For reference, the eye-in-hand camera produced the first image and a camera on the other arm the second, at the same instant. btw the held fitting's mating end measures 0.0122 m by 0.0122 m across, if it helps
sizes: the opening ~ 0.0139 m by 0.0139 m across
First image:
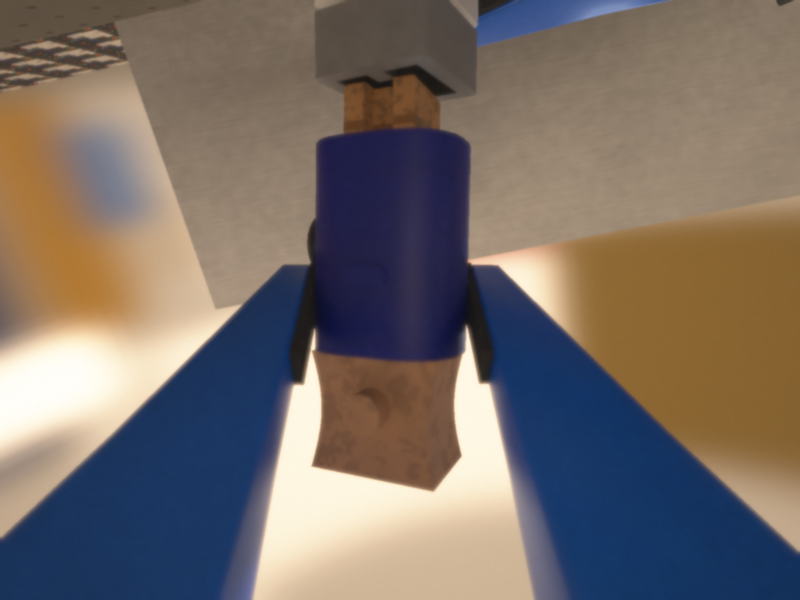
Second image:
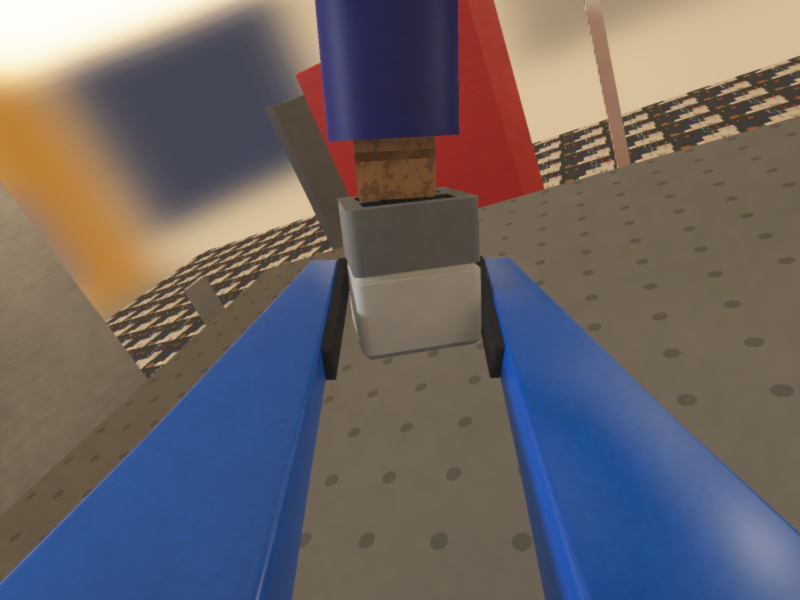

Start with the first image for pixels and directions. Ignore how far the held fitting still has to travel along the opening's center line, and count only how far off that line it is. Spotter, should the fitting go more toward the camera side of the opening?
Yes
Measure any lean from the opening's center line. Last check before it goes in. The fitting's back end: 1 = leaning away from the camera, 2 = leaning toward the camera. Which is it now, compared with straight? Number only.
2
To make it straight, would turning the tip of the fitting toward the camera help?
Yes
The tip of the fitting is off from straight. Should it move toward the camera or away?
toward
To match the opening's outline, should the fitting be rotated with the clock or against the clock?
against
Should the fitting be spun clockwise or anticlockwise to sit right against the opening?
anticlockwise
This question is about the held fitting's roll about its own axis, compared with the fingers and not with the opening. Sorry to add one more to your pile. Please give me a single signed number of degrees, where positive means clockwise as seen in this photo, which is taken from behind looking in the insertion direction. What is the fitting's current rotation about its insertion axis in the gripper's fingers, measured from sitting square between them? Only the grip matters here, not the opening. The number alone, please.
-24.7
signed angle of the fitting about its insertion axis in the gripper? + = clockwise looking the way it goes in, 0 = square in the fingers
-24.7°
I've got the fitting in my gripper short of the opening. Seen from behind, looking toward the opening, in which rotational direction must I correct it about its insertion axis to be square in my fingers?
Clockwise
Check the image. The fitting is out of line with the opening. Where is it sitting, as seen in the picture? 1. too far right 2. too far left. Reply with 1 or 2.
2
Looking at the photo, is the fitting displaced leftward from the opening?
Yes
